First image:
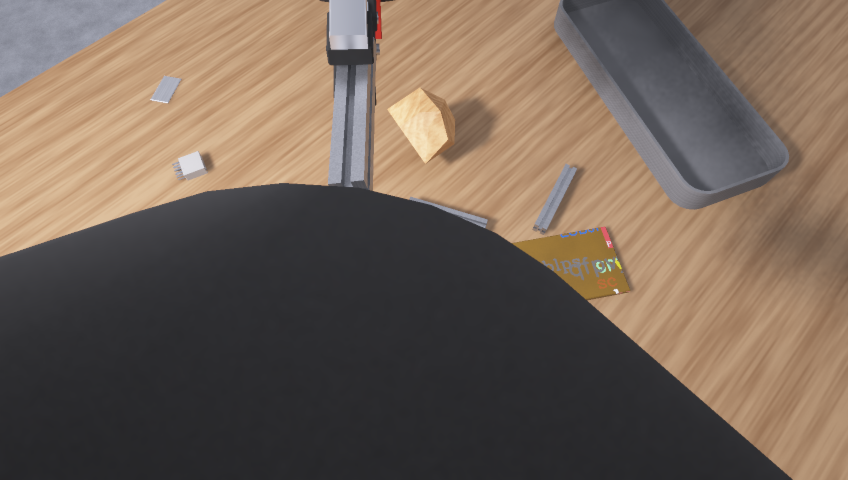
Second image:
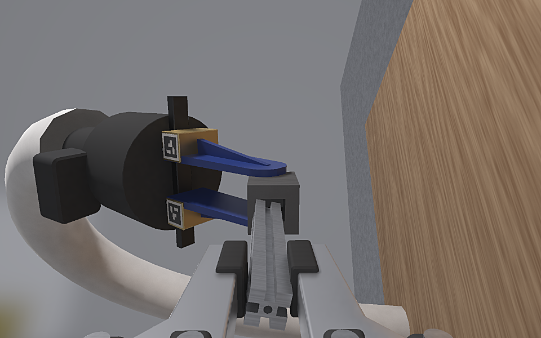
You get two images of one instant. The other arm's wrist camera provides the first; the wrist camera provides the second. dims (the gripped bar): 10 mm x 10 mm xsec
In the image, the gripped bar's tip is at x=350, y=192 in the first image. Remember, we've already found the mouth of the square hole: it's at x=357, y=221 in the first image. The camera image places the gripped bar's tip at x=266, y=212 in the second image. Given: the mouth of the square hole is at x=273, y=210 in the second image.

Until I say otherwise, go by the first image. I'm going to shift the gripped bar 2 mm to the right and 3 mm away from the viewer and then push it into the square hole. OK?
Not yet. Turn the gripped bar 11° anticlockwise, as seen from its tail end. Then make that move, and slide it straight in.
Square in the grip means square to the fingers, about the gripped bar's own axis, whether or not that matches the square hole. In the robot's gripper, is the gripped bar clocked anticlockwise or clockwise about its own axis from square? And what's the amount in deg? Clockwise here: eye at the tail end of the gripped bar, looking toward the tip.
Clockwise, 11°
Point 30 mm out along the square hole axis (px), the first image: x=358, y=136
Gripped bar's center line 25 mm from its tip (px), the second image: x=266, y=238
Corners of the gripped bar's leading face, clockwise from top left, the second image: x=256, y=199, x=280, y=203, x=275, y=225, x=252, y=221
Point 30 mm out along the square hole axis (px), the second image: x=275, y=238
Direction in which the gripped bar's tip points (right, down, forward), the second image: [-0.02, -0.24, 0.97]
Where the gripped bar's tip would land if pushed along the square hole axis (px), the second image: x=266, y=206
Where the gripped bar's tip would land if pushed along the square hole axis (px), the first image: x=350, y=215
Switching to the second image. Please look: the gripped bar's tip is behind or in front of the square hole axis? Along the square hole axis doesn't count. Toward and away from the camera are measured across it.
In front
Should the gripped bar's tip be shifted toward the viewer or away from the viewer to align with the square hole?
Away
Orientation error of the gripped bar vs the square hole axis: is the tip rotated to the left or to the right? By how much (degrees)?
0°
